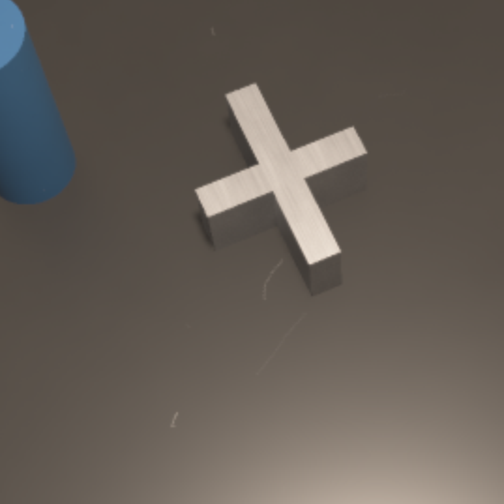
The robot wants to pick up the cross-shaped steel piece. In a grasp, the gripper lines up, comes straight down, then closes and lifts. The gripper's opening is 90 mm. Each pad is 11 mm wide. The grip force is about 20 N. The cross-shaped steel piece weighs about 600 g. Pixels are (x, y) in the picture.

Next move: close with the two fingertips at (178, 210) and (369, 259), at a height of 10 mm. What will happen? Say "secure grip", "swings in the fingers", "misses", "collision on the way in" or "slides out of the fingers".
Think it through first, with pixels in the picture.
Way in: clear.
The fingers overlap it by 24 mm from their tips.
Width at the pads: 66 mm
Once gripped, the pads press on it about 15° from head-on.
Weight: about 600 g
Center of mass: (283, 189), 20 mm horizontally from the middle of where it's gripped
The pads can hold that.
Answer: secure grip
